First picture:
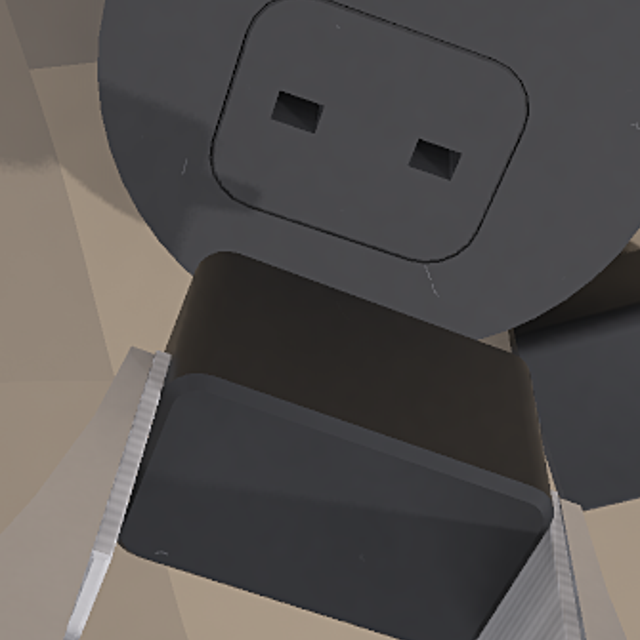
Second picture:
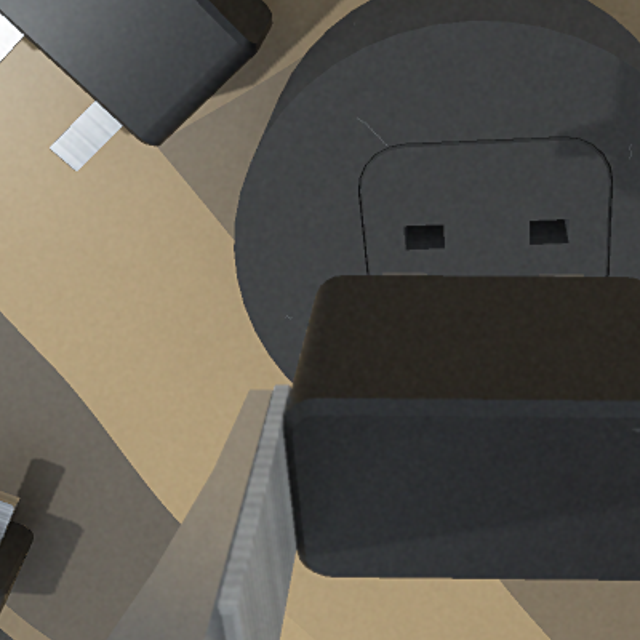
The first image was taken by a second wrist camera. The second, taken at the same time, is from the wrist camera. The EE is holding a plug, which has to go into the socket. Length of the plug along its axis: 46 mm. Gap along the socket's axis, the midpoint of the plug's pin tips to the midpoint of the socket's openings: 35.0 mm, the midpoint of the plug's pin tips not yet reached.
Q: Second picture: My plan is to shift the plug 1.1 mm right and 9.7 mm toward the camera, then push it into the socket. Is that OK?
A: No. That move goes the wrong way. Roll the plug 3 deg counterclockwise, as seen from its tail end. Shift the plug 1.1 mm right and 9.7 mm away from the camera. Then slide it straight in.
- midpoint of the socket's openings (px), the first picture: (366, 136)
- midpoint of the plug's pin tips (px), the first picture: (343, 304)
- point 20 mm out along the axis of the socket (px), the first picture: (362, 190)
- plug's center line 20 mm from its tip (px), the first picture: (338, 387)
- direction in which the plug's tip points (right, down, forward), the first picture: [0.04, -0.54, 0.84]
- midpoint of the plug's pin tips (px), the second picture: (482, 284)
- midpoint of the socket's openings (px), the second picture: (486, 234)
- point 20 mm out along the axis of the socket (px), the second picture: (490, 290)
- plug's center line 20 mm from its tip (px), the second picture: (484, 362)
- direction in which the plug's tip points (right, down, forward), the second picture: [0.01, -0.54, 0.84]
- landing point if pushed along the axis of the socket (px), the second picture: (477, 184)
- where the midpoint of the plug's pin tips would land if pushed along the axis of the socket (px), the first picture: (353, 194)
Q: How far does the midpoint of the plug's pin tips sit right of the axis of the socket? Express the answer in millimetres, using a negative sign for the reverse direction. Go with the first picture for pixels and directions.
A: -1.4
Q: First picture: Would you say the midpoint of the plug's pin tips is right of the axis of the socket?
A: no
